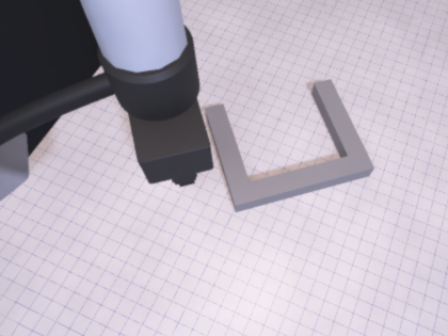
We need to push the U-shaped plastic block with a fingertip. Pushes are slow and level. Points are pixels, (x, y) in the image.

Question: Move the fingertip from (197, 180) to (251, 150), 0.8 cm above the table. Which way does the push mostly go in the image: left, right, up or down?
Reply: right

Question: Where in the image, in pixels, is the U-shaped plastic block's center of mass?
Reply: (290, 153)

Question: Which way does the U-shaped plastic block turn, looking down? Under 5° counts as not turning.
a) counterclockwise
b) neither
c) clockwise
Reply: c
